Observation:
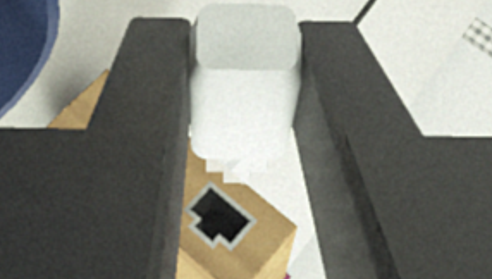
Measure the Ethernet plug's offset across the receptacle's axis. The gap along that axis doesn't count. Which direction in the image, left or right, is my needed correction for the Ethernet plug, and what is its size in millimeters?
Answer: Left, 3.0 mm

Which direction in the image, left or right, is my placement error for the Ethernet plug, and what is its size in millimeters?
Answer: Right, 3.0 mm

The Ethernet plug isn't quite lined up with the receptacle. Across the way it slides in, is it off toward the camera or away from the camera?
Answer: away

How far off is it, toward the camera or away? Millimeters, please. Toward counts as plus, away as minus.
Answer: -2.4 mm

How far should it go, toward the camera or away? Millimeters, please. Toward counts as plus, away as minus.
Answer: +2.4 mm

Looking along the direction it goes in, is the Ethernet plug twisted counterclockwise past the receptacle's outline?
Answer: Yes.
